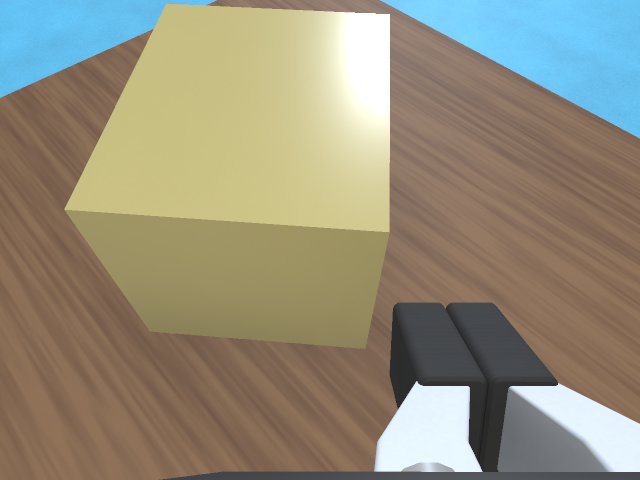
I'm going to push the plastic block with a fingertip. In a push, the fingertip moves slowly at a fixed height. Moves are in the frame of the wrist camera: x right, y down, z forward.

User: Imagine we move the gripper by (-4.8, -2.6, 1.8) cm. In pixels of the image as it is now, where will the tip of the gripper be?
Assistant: (218, 212)

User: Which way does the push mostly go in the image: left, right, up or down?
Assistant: left

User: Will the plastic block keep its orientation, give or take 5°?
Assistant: No.
